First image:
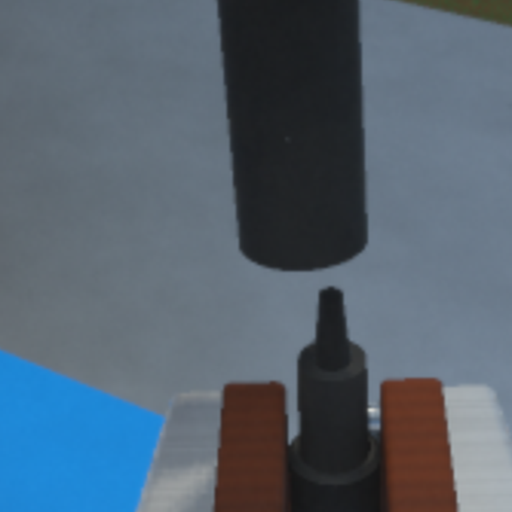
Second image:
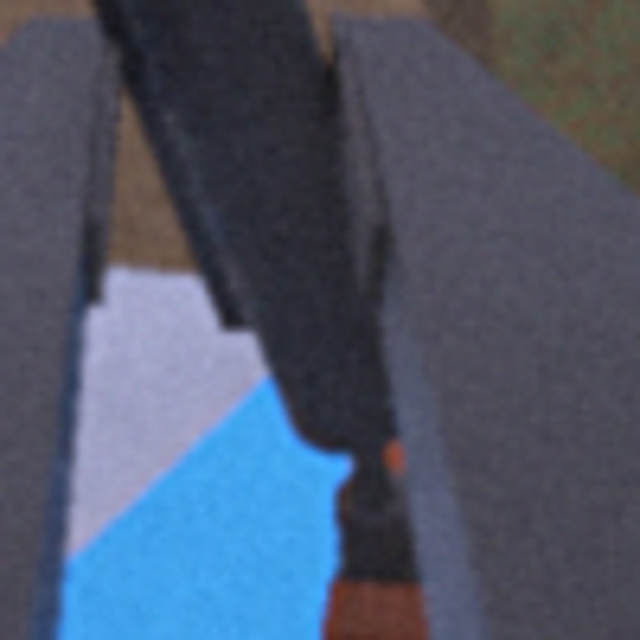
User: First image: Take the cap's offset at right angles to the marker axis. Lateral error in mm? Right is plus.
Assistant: -2 mm

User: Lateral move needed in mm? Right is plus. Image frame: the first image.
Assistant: 2 mm

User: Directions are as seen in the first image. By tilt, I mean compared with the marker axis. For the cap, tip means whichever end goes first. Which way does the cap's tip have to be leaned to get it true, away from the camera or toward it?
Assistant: Away

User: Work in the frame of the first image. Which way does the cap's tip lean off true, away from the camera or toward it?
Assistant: Toward

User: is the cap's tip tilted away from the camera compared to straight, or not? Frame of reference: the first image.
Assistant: no
